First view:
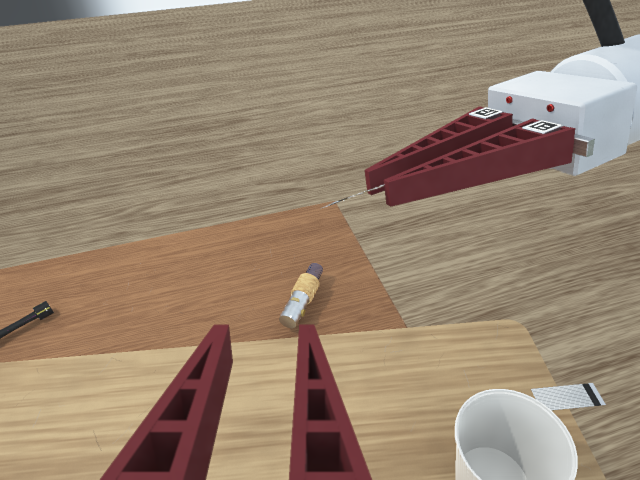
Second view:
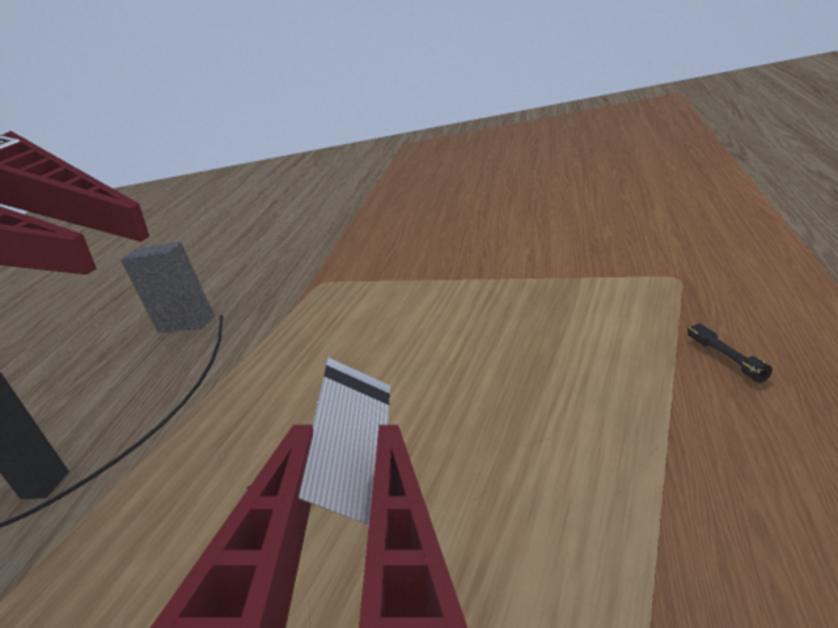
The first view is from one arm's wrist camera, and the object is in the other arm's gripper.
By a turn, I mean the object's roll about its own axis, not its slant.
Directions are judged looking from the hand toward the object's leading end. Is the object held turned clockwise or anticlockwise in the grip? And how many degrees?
30° clockwise

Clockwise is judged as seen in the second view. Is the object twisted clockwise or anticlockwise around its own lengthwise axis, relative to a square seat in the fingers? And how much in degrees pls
30° clockwise

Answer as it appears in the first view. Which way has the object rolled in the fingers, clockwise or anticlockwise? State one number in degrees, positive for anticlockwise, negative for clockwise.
30

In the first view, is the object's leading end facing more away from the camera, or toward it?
toward

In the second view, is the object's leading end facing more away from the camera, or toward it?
away
